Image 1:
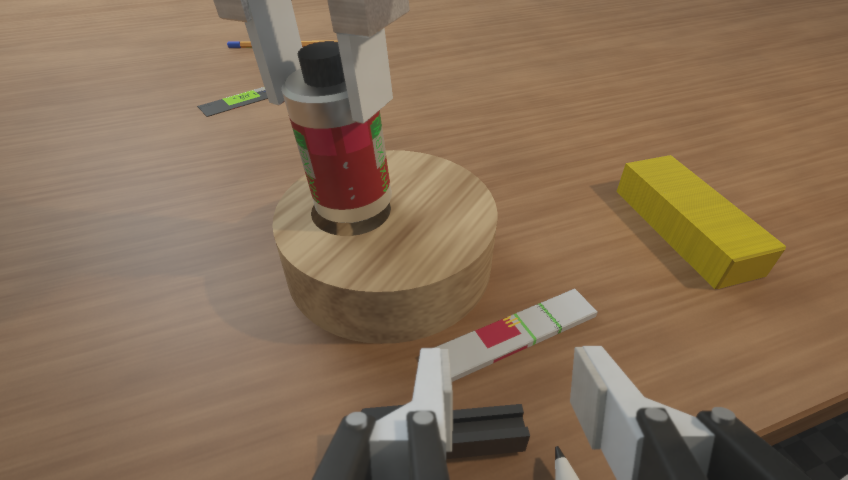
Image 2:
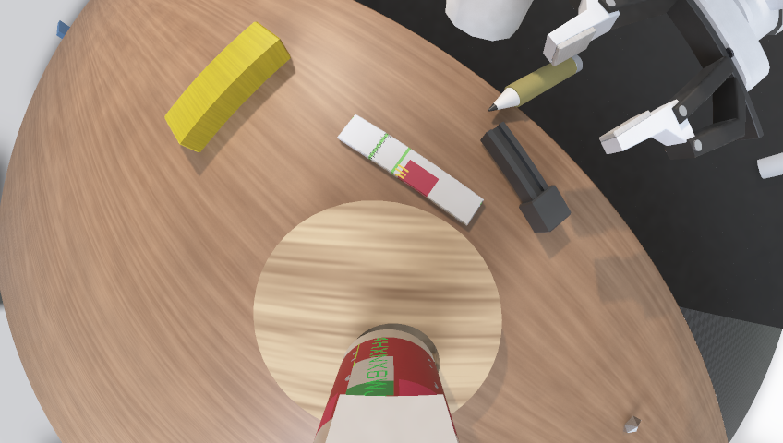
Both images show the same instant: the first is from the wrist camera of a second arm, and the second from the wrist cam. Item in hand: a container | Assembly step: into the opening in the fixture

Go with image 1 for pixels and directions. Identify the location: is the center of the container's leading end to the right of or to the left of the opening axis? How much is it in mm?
2 mm right

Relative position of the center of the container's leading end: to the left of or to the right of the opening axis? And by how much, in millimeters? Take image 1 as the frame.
2 mm right

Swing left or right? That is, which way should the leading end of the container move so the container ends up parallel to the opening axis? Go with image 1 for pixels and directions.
left

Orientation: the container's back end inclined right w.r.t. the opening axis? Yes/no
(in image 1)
no

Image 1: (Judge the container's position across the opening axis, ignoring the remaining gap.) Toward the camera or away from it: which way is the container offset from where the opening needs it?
Away

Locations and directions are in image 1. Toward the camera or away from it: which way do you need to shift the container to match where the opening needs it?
Toward

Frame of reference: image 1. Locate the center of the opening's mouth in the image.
(351, 209)

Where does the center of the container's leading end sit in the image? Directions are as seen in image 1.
(353, 200)

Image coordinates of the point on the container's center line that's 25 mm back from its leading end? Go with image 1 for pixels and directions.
(345, 161)

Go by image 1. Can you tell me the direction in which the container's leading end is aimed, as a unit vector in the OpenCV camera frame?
[0.07, 0.74, 0.67]

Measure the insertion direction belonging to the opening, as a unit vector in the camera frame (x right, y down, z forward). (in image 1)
[0.00, 0.74, 0.67]

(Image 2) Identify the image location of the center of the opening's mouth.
(393, 365)

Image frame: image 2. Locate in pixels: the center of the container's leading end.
(388, 368)

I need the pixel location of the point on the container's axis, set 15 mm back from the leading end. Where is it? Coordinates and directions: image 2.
(388, 386)

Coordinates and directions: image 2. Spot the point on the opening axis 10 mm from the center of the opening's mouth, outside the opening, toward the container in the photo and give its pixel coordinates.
(392, 375)

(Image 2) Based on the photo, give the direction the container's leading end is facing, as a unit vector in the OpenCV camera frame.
[0.00, 0.00, 1.00]

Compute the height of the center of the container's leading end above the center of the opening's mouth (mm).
5

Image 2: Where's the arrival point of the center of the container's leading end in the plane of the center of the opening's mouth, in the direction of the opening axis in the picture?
(388, 364)

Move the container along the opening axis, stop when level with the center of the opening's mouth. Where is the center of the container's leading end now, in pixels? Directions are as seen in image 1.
(354, 208)

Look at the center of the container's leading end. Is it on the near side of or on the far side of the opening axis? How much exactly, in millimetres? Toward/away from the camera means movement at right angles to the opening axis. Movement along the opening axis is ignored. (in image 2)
1 mm to the near side

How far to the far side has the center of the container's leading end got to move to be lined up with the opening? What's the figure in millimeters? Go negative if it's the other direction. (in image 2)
+1
